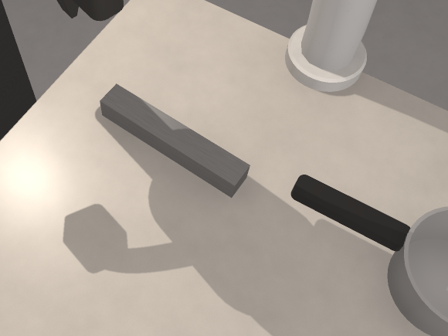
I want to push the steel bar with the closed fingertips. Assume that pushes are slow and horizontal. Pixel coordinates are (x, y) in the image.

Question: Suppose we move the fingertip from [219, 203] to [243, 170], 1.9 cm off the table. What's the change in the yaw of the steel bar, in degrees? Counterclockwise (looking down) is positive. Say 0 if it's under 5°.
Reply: 15
